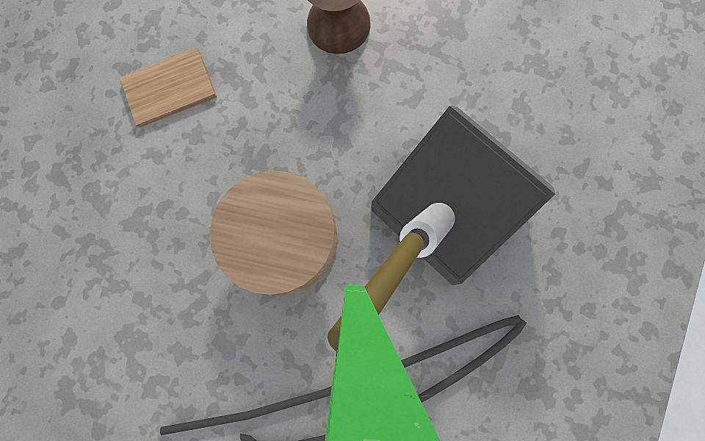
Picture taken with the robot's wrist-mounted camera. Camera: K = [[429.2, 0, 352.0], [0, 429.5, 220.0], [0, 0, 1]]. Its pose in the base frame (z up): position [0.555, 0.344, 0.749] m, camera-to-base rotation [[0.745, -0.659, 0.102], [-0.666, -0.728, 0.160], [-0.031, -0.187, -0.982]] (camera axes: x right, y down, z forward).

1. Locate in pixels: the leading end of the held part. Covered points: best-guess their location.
[413, 242]
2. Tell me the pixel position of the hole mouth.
[418, 239]
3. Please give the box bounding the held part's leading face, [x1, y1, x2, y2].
[405, 233, 422, 250]
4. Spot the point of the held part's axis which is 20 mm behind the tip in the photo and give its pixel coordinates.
[398, 262]
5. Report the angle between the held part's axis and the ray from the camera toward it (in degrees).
28
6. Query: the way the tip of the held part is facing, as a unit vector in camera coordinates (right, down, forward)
[0.40, -0.34, 0.85]
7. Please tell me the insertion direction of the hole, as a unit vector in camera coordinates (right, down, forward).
[0.39, -0.21, 0.90]
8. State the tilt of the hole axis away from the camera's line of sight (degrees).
21
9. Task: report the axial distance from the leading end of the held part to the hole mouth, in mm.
9
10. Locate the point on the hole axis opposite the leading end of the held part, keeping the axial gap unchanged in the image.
[412, 245]
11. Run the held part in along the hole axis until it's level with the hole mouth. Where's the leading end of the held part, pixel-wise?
[419, 236]
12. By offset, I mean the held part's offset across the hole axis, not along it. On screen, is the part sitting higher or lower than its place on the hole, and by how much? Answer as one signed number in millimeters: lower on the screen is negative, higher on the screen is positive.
+1 mm
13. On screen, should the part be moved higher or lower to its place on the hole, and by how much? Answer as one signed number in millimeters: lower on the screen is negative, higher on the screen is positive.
-1 mm
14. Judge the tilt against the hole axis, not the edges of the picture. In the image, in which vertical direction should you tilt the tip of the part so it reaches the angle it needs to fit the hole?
Down
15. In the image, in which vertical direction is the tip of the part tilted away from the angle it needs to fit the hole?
Up
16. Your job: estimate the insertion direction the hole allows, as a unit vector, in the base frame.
[0.52, 0.04, -0.85]
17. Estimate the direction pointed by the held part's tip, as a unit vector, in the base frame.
[0.60, 0.12, -0.79]
